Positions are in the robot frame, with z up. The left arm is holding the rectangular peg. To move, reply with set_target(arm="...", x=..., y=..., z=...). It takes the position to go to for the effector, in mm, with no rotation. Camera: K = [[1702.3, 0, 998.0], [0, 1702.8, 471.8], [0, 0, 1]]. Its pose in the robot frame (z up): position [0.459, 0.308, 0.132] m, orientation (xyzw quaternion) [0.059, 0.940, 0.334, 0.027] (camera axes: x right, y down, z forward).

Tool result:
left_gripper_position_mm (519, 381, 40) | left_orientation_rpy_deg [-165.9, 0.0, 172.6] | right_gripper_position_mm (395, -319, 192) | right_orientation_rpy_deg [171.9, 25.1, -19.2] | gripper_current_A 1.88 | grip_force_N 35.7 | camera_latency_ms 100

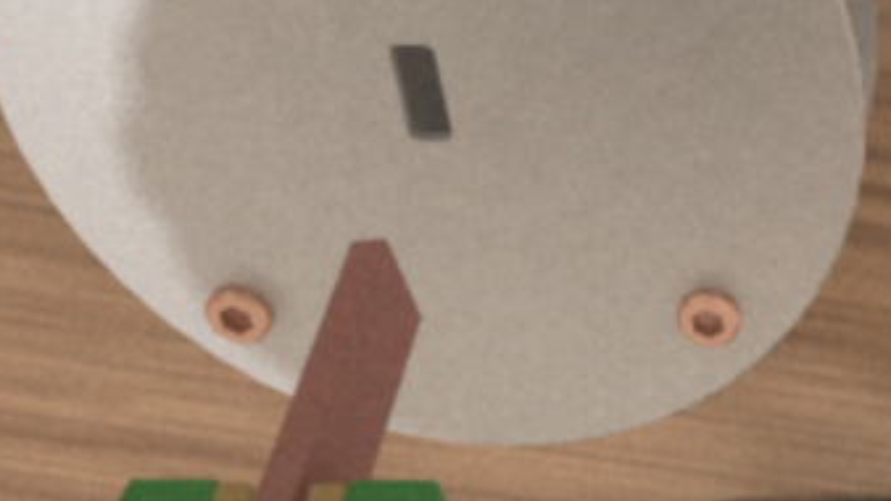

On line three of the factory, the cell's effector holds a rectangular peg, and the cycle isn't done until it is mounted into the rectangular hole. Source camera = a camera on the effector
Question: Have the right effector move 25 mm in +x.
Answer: set_target(arm="right", x=420, y=-319, z=192)
